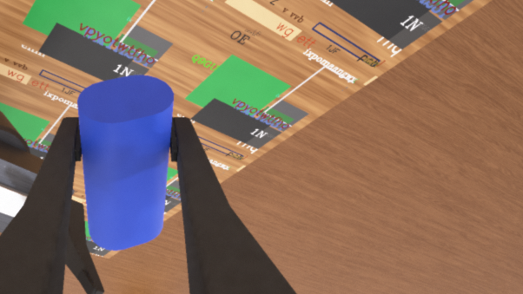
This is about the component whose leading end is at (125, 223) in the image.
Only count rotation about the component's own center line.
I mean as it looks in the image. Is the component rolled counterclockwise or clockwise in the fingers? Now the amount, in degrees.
counterclockwise, 20°

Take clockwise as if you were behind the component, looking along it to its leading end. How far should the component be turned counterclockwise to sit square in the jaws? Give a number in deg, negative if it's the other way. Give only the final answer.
-20

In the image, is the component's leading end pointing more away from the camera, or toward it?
away

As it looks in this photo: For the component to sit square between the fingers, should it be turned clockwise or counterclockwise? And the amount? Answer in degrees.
clockwise, 20°
